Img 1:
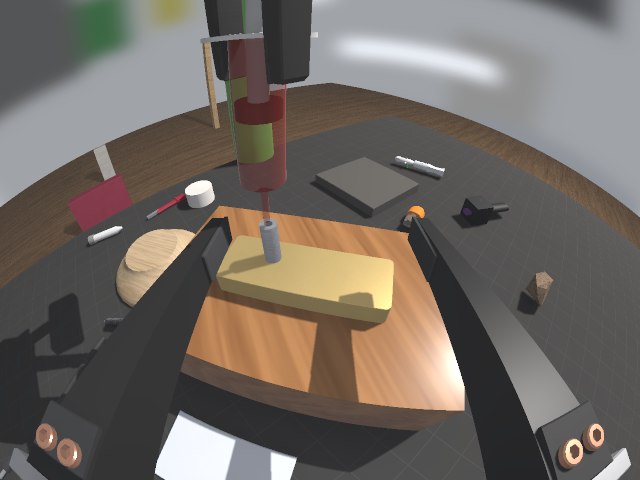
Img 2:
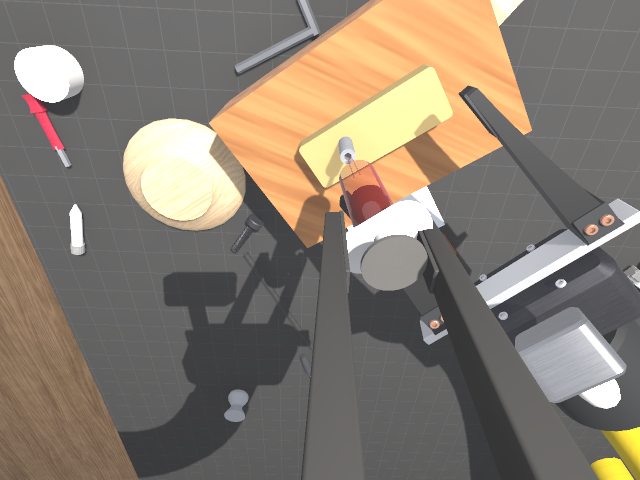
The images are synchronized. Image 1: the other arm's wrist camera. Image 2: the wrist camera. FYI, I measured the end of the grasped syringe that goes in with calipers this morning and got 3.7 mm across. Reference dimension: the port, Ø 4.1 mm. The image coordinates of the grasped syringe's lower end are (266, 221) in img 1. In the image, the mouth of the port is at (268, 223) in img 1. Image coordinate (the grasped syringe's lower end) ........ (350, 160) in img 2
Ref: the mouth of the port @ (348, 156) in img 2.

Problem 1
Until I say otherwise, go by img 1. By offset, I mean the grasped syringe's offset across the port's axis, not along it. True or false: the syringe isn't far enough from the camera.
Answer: True
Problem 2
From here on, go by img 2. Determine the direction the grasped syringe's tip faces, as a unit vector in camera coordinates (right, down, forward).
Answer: [-0.08, -0.53, 0.84]
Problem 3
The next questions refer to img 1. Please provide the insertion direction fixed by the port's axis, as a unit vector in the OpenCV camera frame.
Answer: [-0.01, 0.74, 0.67]
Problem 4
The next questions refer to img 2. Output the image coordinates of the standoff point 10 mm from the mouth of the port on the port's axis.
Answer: (349, 163)
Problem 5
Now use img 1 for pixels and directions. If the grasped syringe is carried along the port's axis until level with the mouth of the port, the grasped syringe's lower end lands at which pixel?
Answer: (267, 226)
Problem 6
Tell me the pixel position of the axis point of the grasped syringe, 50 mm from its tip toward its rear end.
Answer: (259, 113)
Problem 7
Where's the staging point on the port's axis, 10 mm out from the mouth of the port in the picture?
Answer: (265, 205)
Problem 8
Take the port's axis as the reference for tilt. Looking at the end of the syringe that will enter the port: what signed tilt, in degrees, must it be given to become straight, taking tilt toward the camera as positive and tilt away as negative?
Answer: 4.1°
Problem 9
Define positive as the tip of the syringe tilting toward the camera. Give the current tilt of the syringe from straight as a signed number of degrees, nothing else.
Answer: -4.1
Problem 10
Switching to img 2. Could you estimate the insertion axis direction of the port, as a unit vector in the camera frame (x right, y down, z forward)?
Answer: [0.00, -0.53, 0.85]
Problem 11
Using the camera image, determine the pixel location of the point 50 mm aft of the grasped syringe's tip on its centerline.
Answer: (368, 203)
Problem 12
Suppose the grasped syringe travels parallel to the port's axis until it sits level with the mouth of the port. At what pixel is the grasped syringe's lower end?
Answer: (350, 158)
